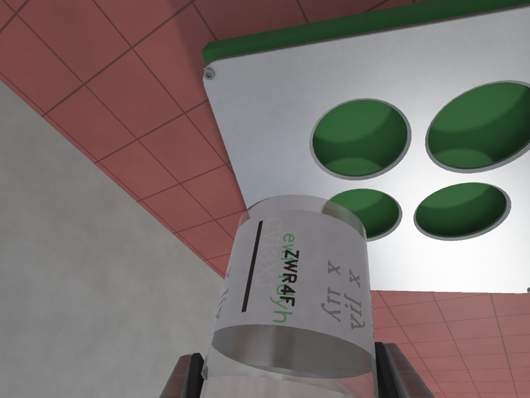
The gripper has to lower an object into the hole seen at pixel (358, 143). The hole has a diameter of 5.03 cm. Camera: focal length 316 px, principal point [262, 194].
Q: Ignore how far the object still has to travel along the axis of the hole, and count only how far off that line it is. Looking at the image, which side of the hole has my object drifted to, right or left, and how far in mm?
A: Left, 27 mm

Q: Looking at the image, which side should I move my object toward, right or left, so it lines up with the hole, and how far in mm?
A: Right, 27 mm

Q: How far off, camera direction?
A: 8 mm too close to the camera.

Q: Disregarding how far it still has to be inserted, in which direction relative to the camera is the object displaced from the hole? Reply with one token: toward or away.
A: toward

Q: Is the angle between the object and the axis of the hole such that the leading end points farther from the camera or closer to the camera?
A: closer

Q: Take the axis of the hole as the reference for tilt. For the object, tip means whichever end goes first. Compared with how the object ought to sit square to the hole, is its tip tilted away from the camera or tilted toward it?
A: Toward it
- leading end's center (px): [300, 232]
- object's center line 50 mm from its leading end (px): [288, 374]
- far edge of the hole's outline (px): [357, 178]
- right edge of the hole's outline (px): [407, 140]
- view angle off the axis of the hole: 35°
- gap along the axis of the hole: 70 mm
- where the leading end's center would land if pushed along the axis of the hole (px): [308, 133]
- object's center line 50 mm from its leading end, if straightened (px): [289, 370]
